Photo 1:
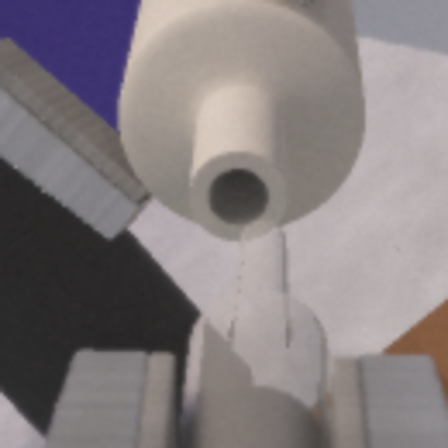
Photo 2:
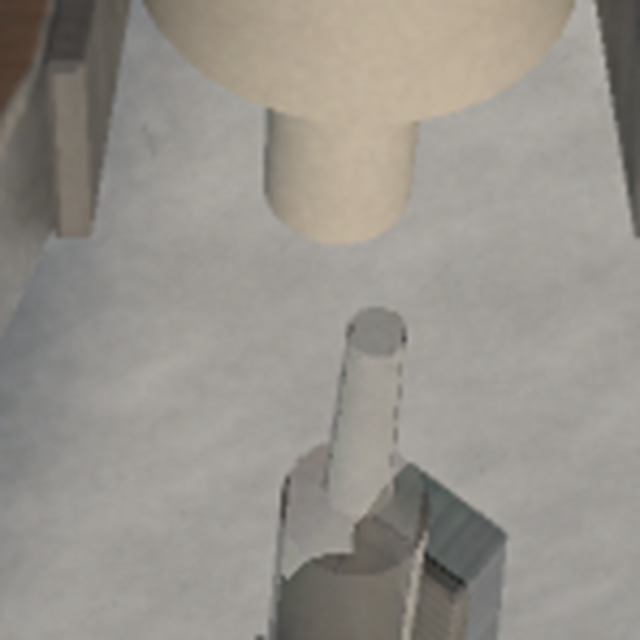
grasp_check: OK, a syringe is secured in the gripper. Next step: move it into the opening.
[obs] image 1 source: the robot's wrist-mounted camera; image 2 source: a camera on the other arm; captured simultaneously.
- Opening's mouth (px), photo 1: (238, 197)
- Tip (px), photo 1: (263, 241)
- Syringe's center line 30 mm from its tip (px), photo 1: (257, 383)
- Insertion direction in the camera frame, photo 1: [0.02, -0.33, 0.94]
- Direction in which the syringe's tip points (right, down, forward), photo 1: [0.03, -0.34, 0.94]
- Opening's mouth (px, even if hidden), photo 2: (337, 182)
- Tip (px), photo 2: (377, 331)
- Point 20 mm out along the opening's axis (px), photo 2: (323, 345)
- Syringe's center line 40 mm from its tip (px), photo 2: (341, 610)
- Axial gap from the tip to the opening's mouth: 18.6 mm
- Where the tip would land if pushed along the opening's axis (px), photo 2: (393, 179)
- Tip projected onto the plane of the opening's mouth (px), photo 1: (264, 172)
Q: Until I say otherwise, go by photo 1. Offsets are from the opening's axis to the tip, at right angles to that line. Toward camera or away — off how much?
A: 3.1 mm toward the camera.
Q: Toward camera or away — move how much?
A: 3.1 mm away from the camera.
